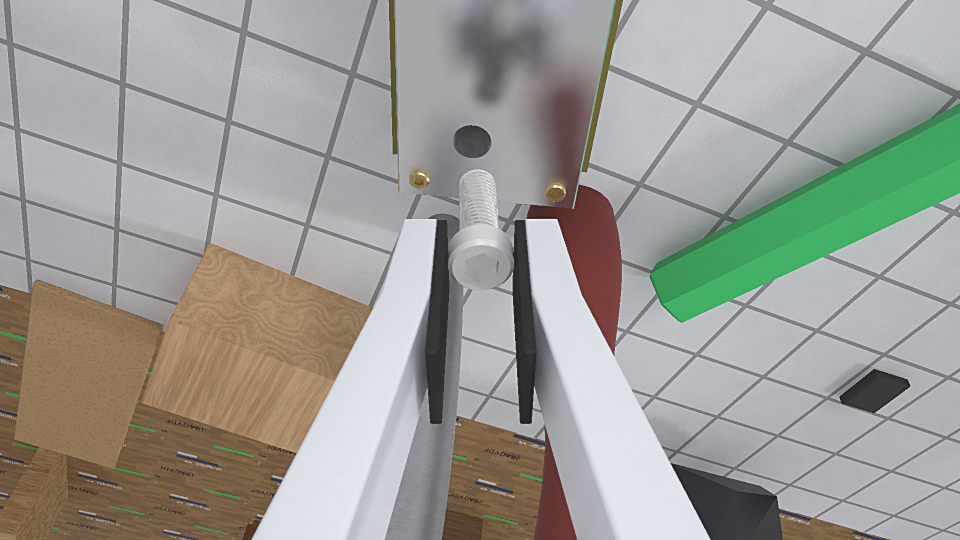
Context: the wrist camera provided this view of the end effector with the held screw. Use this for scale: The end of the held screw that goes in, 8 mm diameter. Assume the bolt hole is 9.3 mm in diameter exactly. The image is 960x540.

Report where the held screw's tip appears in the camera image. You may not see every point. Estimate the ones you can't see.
[477, 184]
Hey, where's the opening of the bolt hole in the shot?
[472, 142]
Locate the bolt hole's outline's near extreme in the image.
[474, 125]
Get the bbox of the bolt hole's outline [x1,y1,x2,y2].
[452, 125, 491, 158]
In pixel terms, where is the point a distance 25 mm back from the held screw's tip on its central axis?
[480, 256]
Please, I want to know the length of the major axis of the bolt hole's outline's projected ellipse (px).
39 px
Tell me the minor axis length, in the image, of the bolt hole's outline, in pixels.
33 px
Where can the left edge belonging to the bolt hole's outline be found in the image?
[452, 139]
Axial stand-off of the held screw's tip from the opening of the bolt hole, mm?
19.0 mm
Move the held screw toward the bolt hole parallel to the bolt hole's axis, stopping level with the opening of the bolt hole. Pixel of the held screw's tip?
[482, 135]
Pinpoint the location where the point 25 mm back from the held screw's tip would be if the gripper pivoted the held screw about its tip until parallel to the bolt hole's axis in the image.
[467, 263]
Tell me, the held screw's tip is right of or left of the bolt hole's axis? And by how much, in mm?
right, 2.4 mm
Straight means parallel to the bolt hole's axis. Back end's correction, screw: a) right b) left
b
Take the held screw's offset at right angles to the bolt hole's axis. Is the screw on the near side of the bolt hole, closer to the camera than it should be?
Yes
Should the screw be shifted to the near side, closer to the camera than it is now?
No
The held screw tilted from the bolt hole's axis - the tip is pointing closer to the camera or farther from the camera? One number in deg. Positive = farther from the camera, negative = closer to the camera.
4.8
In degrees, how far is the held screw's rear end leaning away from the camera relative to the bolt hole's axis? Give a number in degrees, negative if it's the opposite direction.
-4.8
